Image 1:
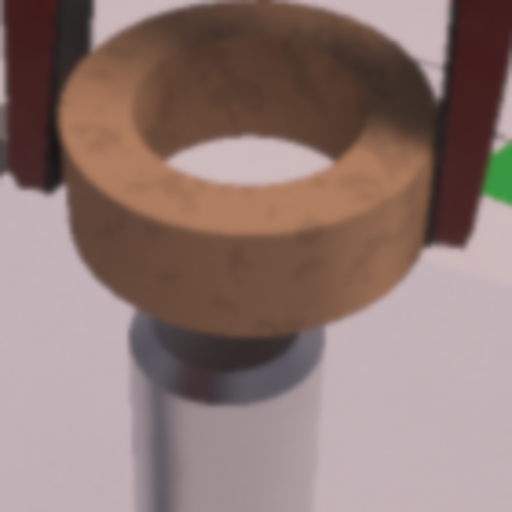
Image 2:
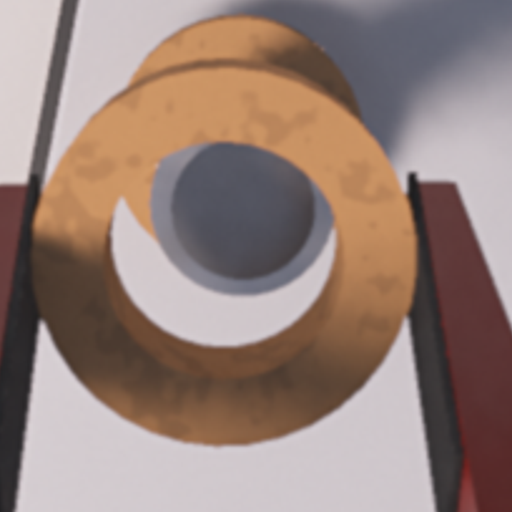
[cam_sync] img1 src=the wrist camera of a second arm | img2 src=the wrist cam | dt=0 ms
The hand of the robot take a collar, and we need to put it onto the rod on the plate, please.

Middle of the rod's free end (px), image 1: (227, 317)
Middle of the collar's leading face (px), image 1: (249, 209)
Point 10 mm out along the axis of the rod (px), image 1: (227, 228)
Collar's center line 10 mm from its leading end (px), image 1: (249, 111)
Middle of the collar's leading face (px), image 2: (223, 236)
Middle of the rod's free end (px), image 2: (243, 209)
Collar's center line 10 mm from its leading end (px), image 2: (224, 260)
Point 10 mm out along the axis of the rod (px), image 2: (244, 228)
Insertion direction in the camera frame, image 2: [-0.01, -0.19, 0.98]
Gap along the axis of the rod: 12.1 mm
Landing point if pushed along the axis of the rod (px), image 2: (223, 212)
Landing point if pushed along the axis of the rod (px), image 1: (248, 317)

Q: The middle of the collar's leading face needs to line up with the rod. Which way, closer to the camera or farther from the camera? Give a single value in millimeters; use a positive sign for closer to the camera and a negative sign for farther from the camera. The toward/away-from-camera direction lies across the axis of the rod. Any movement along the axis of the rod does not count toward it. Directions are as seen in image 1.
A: -0.1

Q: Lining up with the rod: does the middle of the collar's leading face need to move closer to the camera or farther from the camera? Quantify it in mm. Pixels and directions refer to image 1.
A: 0.1 mm farther
